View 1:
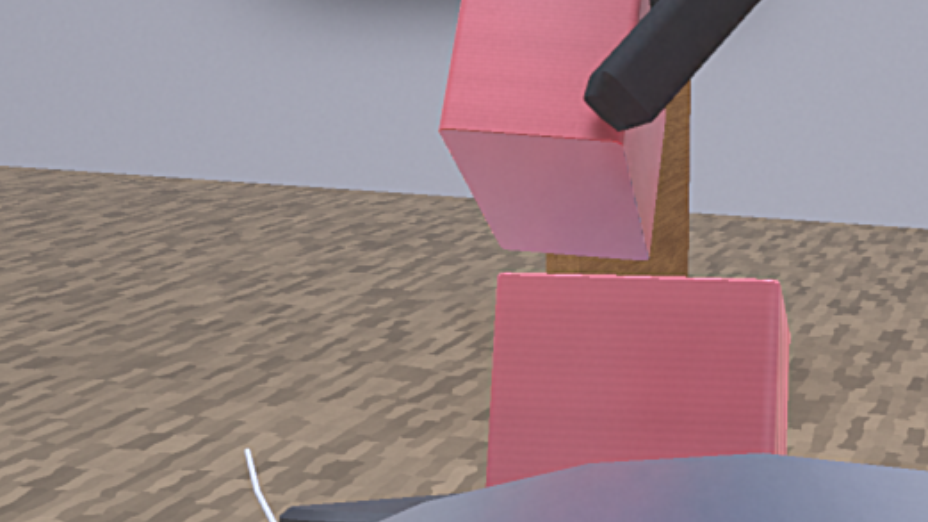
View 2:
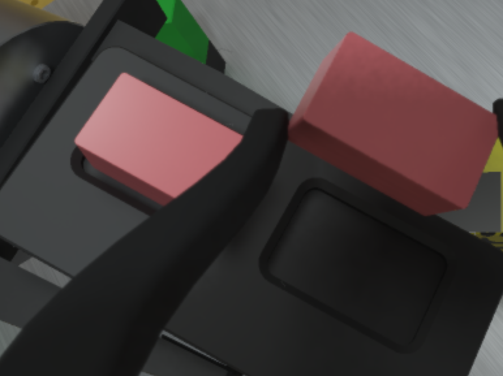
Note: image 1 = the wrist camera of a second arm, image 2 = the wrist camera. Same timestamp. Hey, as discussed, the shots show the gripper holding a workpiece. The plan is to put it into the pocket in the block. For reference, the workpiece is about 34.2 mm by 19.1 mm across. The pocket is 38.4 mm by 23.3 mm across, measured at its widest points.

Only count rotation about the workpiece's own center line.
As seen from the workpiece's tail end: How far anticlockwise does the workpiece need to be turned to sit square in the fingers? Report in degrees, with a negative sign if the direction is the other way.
29
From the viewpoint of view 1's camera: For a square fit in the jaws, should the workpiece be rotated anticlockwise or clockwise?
clockwise
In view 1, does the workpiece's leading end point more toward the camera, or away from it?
toward
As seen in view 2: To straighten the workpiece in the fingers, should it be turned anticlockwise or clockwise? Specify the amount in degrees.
anticlockwise, 29°
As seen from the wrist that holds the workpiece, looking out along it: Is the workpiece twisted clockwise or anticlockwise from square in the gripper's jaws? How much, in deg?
clockwise, 29°
